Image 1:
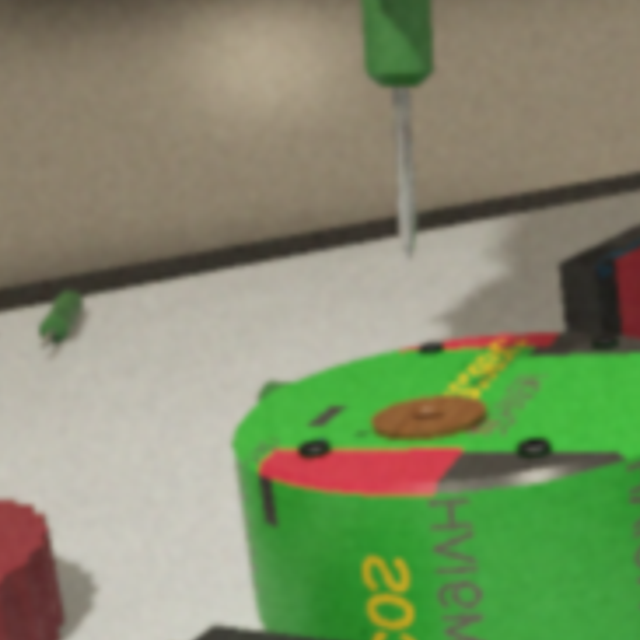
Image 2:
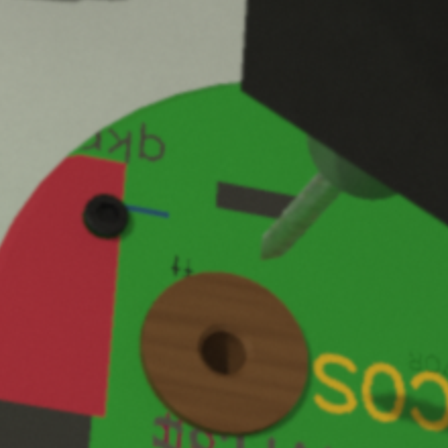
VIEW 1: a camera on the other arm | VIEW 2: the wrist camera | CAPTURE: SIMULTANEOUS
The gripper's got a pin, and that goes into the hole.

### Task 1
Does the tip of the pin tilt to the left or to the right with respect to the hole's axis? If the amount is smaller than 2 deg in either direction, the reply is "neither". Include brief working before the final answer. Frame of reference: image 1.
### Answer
Tip at (409,260)
30 mm back along its center line: (398,46)
If it were straight, that would be at (383,47)
The difference has a component of 15.1 px to the right
At about 7.29 px/mm, that's 15.1 / 7.29 = 2.1 mm
Its tail end leans asin(2.1 / 30) = 4° that way, so its tip points to the left
Answer: Left
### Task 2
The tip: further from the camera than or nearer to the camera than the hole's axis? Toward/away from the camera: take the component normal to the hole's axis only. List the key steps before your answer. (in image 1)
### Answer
Image 1: tip at (409,260), hole at (428,413)
Image 2: tip at (262,258), hole at (225,350)
Let g be the gap along the axis, d the offset away from image 1's camera, and s the offset to the right in image 1
s ≈ -0.1 mm
In image 1 it looks 21.4 mm out along the axis: 0.96 g + 0.3 d = 21.4
In image 2 it looks -2.5 mm across the axis (right is positive): 0.61 d + 0.79 s = -2.5
Solving: g = 23.5 mm, d = -4.0 mm
Answer: Nearer
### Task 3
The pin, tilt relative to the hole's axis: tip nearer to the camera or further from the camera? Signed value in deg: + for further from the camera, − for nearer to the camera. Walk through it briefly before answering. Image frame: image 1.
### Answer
If it were straight, the pin would be seen about 80° from end-on
It's seen about 79° from end-on
Its tail end leans 80 - 79 = 1° nearer to the camera, so its tip points further from the camera
Answer: 1
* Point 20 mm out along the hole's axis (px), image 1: (412,280)
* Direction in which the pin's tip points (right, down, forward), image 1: [0.05, 0.99, 0.16]
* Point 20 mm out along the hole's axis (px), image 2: (289,269)
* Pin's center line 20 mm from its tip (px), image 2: (337,174)
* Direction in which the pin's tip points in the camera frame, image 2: [-0.21, 0.41, 0.89]
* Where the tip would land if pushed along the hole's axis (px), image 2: (188,356)
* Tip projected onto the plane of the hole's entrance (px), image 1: (429,421)
